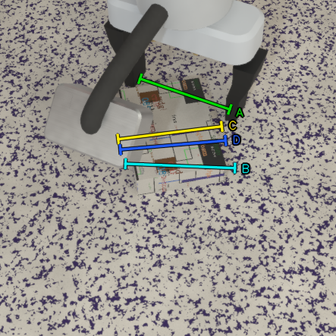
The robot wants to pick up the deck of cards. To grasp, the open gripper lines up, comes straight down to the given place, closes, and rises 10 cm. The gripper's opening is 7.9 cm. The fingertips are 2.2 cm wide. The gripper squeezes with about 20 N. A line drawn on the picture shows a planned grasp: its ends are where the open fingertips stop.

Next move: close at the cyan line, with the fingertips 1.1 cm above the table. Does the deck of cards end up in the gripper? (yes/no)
yes
